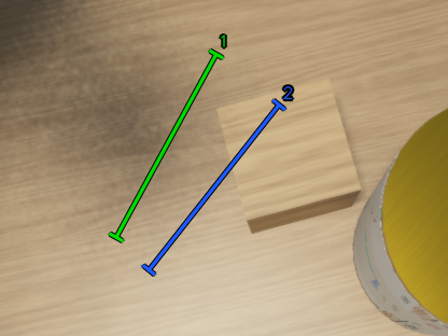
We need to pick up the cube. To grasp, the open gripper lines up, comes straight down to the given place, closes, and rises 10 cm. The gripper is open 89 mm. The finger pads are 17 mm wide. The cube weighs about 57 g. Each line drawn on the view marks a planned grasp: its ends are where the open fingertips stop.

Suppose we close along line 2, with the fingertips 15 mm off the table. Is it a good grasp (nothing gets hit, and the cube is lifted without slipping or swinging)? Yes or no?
No
